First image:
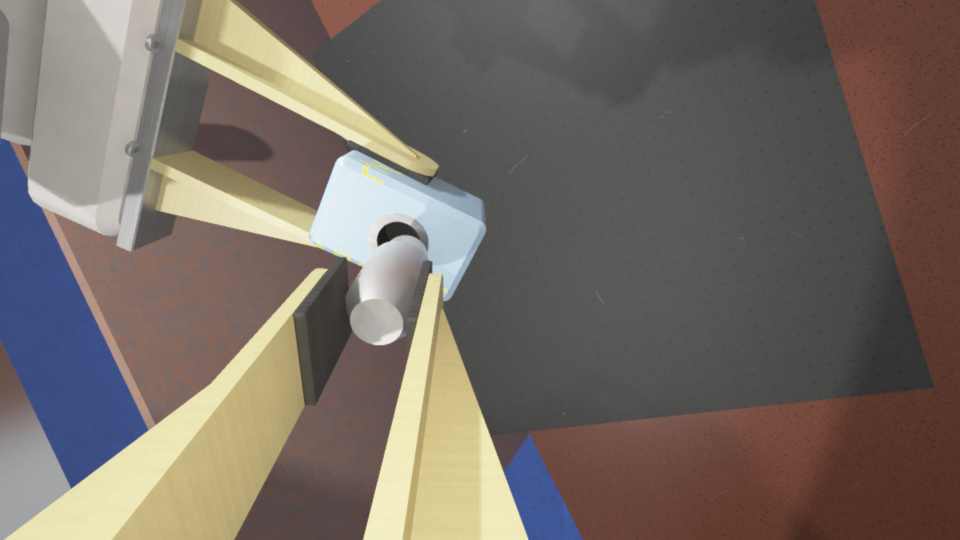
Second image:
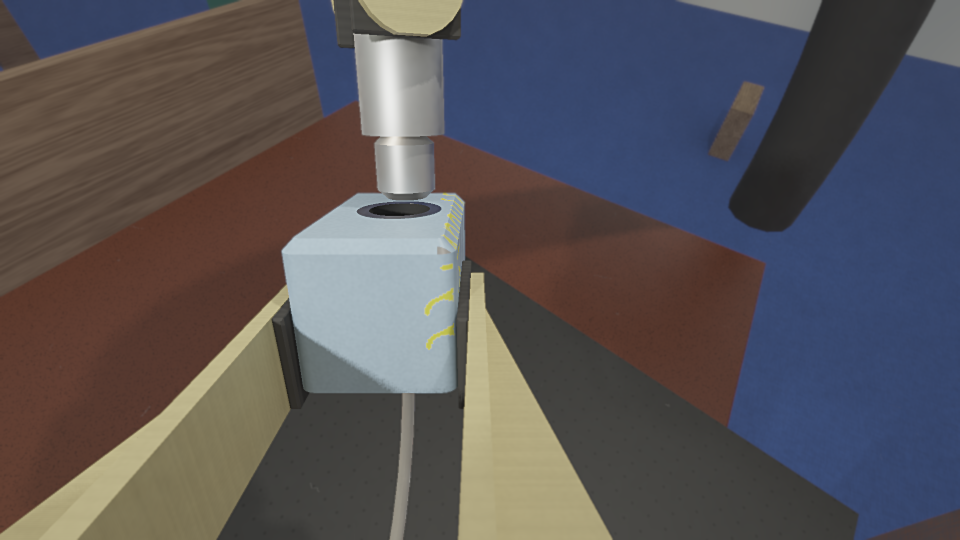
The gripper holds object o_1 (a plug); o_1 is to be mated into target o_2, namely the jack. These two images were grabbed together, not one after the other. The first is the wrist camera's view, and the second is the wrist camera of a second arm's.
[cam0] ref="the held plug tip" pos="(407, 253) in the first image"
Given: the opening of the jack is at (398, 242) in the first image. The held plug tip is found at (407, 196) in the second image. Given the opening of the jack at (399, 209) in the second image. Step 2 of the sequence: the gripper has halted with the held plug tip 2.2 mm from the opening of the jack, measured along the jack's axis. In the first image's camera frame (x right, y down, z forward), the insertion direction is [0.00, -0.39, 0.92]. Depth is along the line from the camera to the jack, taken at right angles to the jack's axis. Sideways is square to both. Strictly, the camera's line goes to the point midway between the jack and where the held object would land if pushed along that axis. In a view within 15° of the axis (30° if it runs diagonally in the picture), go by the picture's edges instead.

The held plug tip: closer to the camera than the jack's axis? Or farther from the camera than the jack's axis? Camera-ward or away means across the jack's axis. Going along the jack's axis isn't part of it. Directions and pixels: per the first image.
farther
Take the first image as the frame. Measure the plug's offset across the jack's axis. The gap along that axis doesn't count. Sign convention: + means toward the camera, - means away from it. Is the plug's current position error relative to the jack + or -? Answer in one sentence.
The error is -.
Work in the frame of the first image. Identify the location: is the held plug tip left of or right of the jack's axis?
right
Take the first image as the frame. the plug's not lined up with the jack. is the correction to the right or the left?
to the left
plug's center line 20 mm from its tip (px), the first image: (395, 279)
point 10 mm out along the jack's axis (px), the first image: (392, 253)
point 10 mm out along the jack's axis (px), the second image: (397, 164)
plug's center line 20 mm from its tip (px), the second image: (402, 104)
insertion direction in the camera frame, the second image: [0.00, 0.94, 0.34]
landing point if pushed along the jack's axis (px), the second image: (407, 206)
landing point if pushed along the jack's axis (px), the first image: (408, 250)
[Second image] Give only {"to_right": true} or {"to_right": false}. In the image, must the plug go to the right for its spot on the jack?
{"to_right": false}
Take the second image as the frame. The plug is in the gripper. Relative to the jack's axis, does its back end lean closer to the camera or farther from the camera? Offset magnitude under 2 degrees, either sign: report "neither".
neither
